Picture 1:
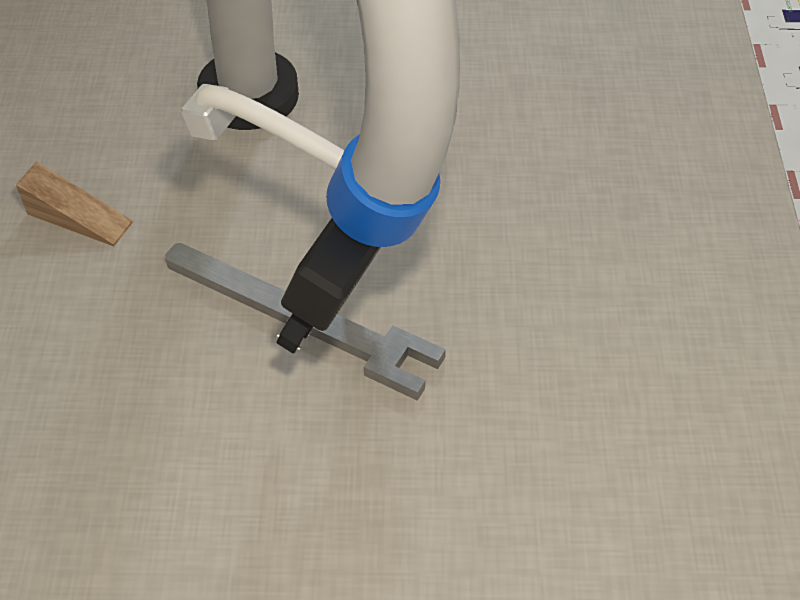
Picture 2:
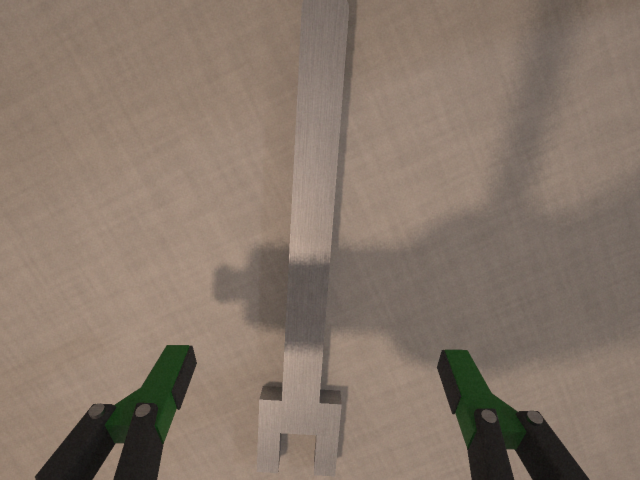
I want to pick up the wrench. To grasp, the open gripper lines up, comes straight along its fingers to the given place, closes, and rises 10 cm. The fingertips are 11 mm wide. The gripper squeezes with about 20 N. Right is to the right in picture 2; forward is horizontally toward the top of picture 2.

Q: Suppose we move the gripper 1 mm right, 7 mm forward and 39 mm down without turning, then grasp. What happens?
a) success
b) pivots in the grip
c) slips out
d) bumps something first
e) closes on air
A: a

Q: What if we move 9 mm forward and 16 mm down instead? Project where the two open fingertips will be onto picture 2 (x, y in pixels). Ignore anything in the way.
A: [206, 317] and [428, 320]

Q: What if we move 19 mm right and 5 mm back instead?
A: [241, 365] and [483, 369]

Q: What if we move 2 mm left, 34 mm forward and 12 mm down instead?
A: [193, 267] and [429, 271]

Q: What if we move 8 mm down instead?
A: [201, 344] and [432, 348]
